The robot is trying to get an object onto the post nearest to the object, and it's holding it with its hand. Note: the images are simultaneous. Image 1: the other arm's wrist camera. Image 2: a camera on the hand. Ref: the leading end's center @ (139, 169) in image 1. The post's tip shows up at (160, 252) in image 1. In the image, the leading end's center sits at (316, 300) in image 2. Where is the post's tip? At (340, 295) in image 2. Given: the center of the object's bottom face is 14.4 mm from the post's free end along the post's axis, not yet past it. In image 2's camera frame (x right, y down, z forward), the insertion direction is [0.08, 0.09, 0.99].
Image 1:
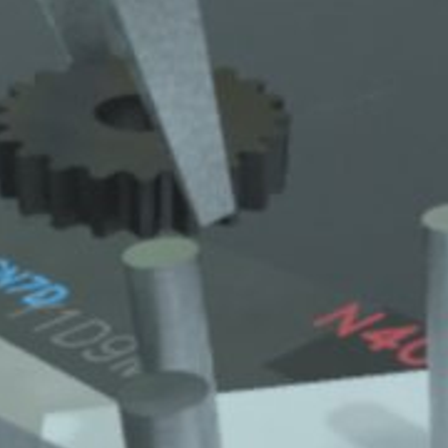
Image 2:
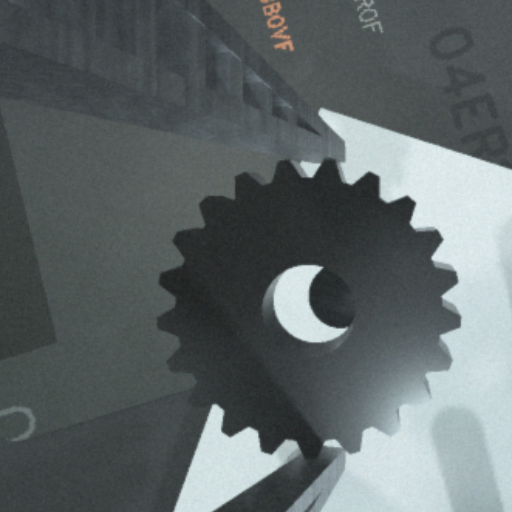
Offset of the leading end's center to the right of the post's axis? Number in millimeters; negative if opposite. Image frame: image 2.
-2
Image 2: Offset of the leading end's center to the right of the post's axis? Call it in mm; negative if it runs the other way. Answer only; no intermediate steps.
-2
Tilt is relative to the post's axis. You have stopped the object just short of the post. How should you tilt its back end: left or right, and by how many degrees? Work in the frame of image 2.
Left, 4°
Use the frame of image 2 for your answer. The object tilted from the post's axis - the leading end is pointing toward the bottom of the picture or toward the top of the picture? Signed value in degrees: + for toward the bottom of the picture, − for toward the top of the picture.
-9
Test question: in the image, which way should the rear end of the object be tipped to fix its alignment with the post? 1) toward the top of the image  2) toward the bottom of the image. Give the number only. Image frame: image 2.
1
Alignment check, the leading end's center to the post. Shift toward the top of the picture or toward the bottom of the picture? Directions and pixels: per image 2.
Up
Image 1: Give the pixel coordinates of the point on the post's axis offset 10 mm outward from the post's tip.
(152, 192)
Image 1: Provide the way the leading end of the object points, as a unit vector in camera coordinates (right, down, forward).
[-0.01, 0.81, 0.59]
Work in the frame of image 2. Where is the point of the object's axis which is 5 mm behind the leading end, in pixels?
(312, 306)
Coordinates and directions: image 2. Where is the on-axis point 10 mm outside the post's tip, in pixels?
(331, 295)
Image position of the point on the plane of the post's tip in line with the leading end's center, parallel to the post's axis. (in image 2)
(331, 299)
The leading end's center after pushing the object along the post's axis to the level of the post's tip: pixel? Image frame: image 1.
(151, 256)
